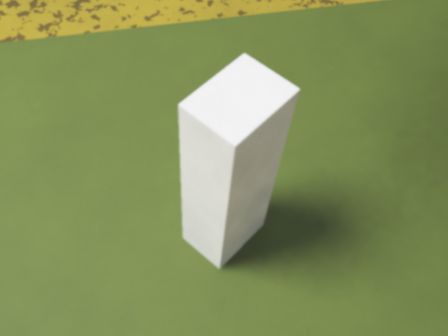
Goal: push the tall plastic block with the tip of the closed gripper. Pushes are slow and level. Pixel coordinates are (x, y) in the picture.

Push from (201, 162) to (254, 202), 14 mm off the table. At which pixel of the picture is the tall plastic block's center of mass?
(229, 177)

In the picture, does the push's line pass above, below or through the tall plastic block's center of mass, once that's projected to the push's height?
Above it

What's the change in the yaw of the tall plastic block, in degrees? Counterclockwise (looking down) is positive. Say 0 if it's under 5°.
-55
